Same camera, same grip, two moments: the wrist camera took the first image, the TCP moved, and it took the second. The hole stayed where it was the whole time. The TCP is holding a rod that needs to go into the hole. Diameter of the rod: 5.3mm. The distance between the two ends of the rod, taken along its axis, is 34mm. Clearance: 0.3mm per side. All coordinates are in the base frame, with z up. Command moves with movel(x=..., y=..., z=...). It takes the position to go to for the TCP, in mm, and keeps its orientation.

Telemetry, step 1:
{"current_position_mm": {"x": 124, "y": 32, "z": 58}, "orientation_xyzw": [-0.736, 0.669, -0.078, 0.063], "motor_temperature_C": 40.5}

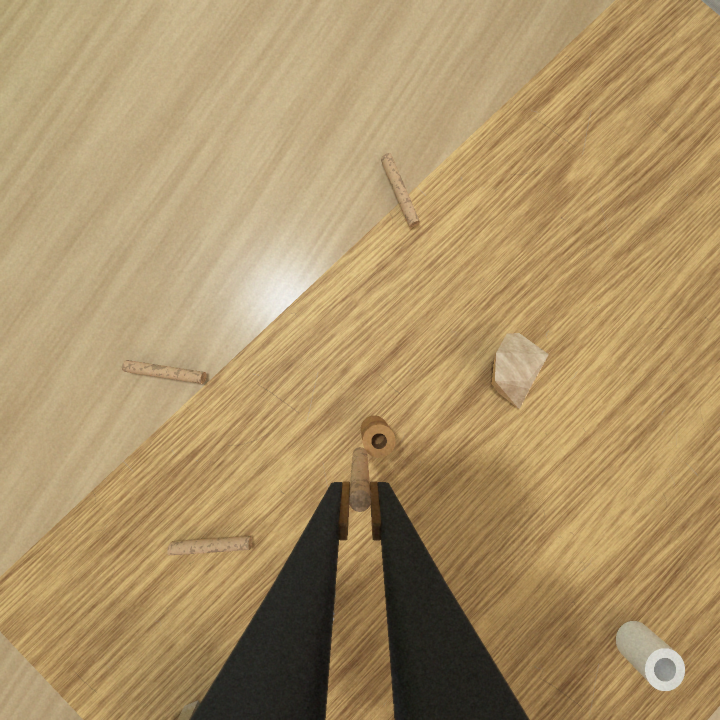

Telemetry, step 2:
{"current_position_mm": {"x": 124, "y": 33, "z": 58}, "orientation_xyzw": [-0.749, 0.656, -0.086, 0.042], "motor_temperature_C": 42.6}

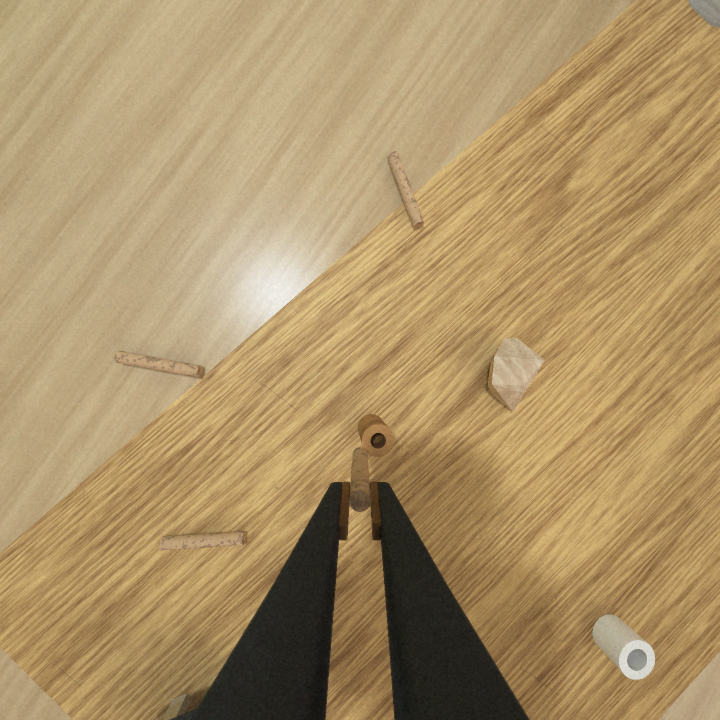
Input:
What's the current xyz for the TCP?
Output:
{"x": 124, "y": 33, "z": 58}
